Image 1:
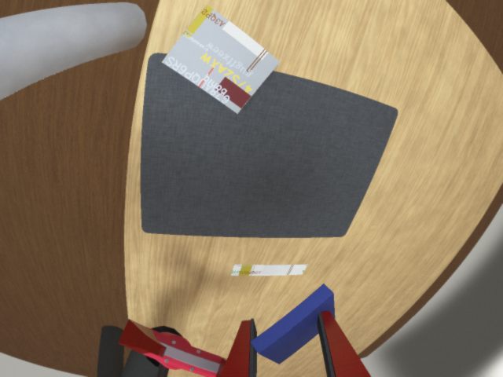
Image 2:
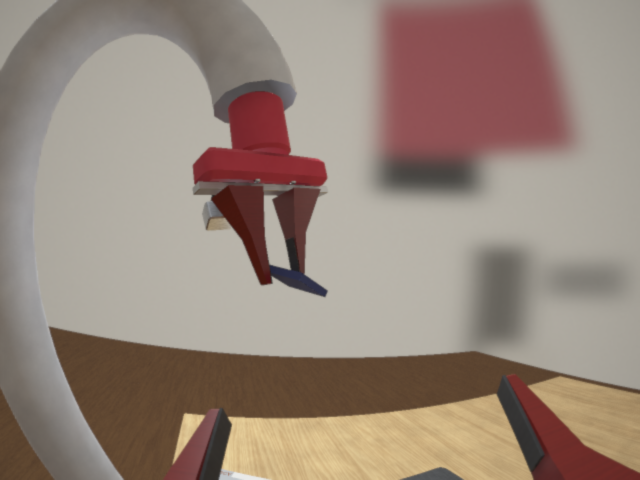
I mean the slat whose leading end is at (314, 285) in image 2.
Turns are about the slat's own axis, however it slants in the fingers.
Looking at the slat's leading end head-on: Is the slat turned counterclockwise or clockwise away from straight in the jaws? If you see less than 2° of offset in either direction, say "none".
clockwise
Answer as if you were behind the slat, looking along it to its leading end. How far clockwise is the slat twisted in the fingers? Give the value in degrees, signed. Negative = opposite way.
-32
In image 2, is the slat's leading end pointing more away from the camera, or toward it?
toward
